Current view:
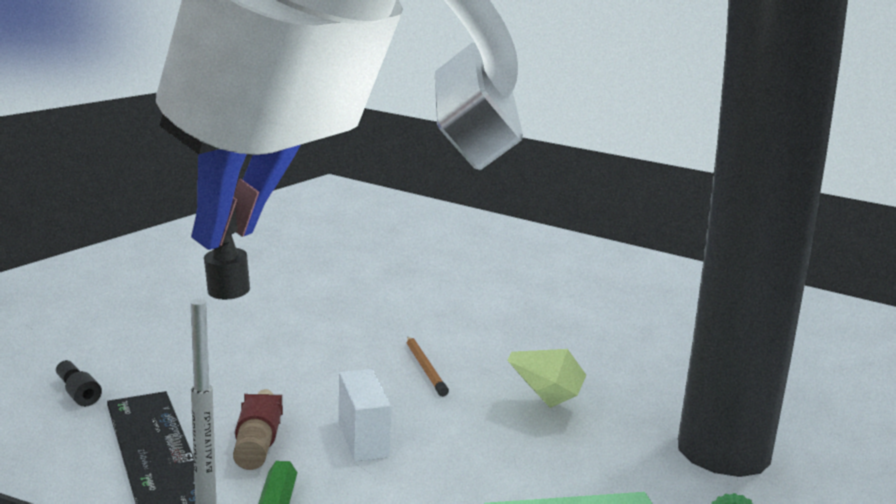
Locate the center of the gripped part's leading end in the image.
(229, 290)
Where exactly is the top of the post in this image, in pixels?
(198, 301)
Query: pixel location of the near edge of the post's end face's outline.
(198, 304)
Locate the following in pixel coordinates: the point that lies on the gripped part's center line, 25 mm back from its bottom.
(223, 241)
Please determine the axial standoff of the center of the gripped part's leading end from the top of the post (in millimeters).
10 mm
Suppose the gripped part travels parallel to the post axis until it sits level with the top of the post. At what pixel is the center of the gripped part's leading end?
(229, 310)
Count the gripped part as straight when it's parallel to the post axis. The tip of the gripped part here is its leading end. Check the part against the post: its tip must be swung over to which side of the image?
Left
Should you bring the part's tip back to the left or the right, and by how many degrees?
The left, 4°
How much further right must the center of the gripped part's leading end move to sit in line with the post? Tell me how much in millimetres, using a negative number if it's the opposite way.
-14
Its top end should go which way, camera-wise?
Away from the camera.
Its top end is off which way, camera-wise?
Toward the camera.
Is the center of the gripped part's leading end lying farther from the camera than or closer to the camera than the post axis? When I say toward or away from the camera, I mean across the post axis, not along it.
closer
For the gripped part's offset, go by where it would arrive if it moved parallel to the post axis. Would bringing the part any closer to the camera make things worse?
Yes
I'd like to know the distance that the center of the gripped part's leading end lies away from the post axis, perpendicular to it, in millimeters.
19 mm
